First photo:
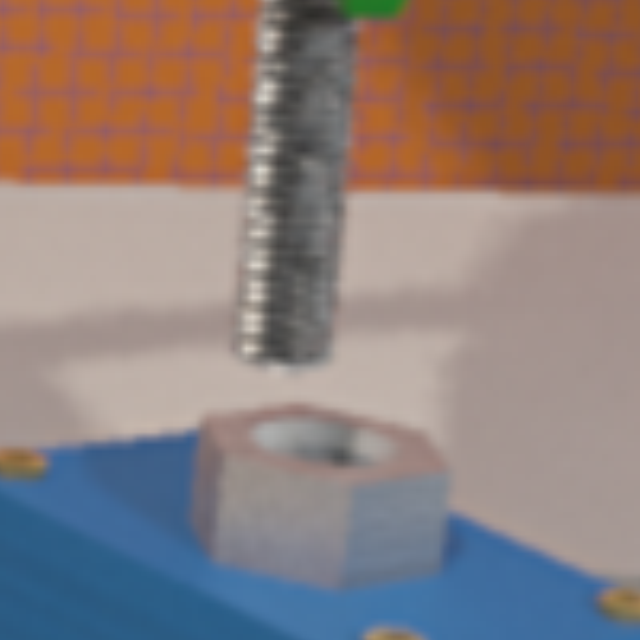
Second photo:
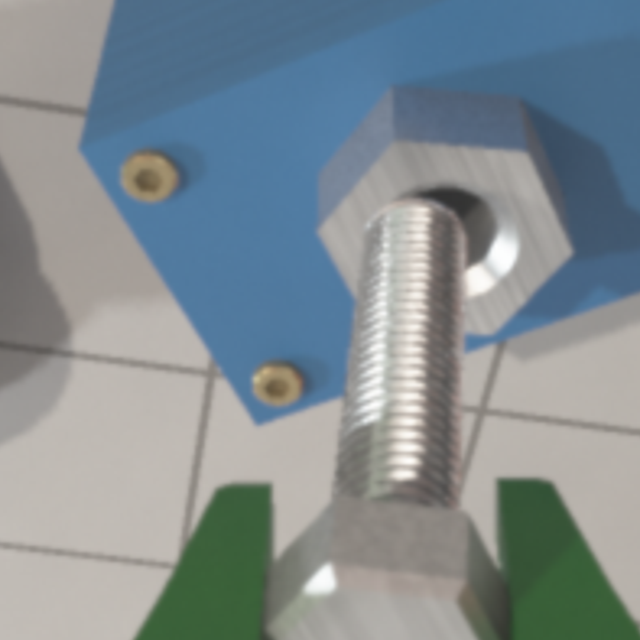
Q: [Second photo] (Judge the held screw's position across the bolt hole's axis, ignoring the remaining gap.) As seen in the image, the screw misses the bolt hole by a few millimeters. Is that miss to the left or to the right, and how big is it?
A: To the left, 3 mm

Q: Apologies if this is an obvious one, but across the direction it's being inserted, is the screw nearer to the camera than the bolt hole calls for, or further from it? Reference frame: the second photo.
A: nearer

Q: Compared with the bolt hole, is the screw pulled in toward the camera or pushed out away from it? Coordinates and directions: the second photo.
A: Pulled in

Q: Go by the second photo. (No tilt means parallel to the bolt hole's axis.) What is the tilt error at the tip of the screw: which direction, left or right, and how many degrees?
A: Right, 4°

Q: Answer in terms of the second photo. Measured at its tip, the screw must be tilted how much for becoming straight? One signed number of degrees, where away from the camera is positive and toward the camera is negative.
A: -4°

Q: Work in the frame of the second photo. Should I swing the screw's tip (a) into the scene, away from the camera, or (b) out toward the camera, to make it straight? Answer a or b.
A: b
